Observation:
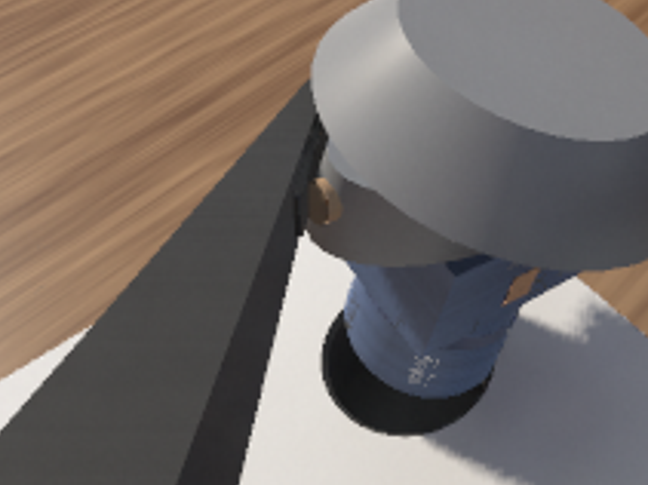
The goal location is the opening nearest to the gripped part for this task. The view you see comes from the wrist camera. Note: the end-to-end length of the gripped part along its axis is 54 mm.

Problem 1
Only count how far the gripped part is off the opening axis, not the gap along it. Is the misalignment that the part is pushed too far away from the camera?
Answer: Yes

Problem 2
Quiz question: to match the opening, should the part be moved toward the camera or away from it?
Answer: Toward it

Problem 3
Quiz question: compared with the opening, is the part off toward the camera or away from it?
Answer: Away from it

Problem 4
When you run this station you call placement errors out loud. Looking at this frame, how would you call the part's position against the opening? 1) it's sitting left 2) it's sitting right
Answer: 2

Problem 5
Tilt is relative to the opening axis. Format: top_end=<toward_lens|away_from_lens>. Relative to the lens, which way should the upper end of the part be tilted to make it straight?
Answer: top_end=toward_lens

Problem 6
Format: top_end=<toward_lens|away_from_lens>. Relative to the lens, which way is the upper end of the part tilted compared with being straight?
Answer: top_end=away_from_lens

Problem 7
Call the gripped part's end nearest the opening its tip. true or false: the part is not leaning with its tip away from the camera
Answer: true

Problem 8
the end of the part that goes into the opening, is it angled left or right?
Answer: left
